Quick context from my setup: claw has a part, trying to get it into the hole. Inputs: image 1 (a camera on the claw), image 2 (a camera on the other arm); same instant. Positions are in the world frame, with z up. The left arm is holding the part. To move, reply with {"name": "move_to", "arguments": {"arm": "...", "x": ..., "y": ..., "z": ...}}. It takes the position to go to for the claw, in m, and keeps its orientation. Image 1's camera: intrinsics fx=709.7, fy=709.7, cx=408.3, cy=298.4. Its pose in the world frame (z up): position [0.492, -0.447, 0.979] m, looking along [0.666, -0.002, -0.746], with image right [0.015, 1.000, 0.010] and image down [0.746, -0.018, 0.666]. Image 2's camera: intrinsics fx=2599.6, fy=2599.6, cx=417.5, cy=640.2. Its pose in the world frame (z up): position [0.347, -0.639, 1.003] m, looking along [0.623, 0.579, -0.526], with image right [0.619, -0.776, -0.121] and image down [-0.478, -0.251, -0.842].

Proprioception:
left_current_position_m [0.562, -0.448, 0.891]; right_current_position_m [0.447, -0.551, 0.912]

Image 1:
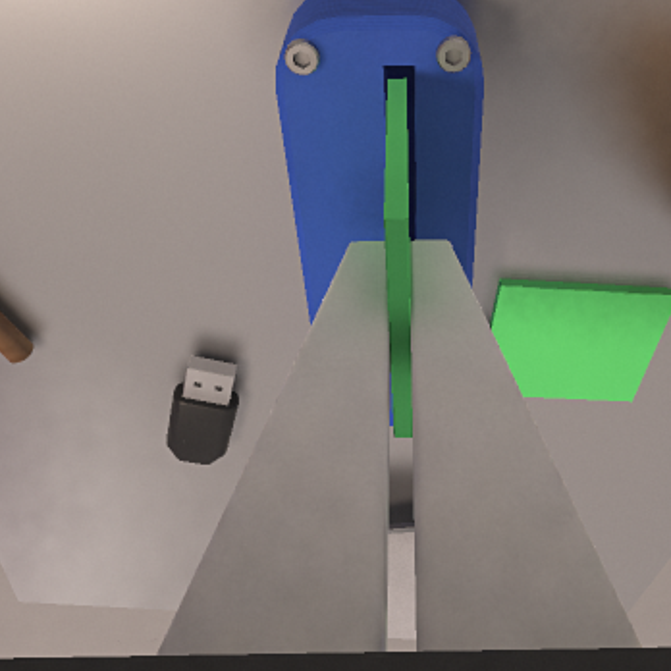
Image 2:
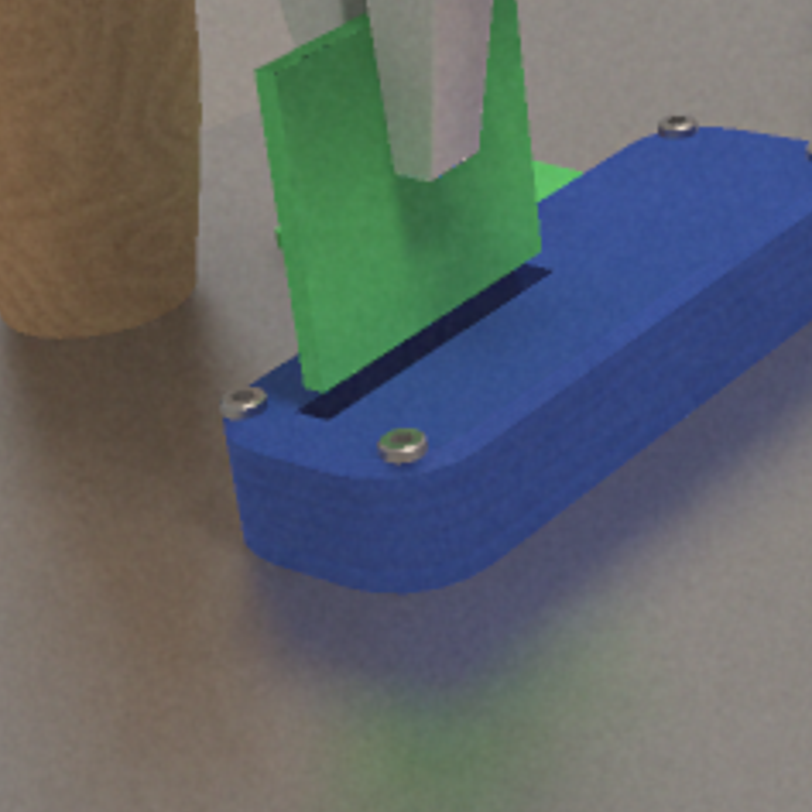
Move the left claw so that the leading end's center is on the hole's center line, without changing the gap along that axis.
{"name": "move_to", "arguments": {"arm": "left", "x": 0.562, "y": -0.448, "z": 0.891}}
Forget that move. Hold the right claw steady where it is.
{"name": "move_to", "arguments": {"arm": "right", "x": 0.447, "y": -0.551, "z": 0.912}}
